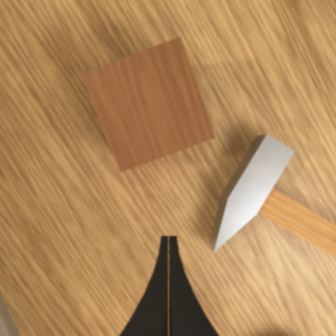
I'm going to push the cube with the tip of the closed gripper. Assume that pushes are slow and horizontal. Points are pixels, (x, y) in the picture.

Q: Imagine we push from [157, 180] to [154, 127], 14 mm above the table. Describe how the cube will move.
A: It slides along with almost no turn.
